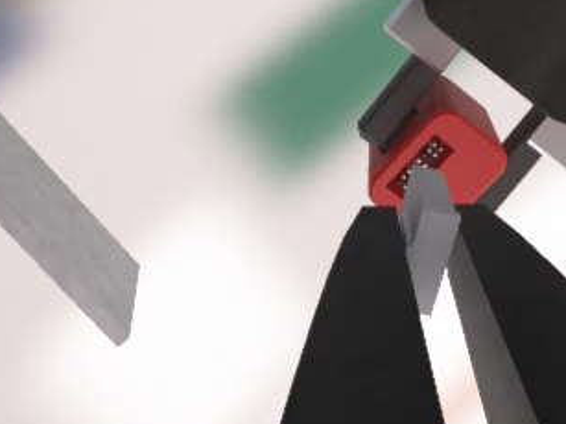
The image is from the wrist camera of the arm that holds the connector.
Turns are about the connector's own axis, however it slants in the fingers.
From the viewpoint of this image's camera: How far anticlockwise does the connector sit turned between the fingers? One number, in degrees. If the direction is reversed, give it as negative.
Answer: -15
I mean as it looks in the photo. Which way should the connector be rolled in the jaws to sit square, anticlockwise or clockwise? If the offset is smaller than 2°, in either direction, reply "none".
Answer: Anticlockwise
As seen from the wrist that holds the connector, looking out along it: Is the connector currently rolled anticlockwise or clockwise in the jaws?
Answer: Clockwise
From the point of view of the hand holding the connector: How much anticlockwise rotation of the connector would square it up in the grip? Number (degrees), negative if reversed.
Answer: 15
